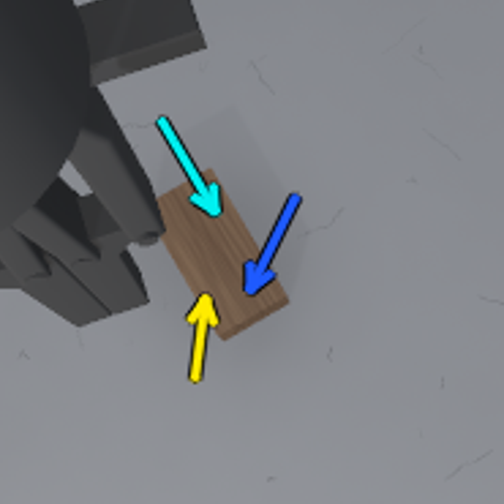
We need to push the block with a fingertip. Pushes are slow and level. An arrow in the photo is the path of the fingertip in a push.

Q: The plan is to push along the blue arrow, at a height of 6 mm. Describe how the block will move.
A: It slides, and turns clockwise by about 30° (seen from above).
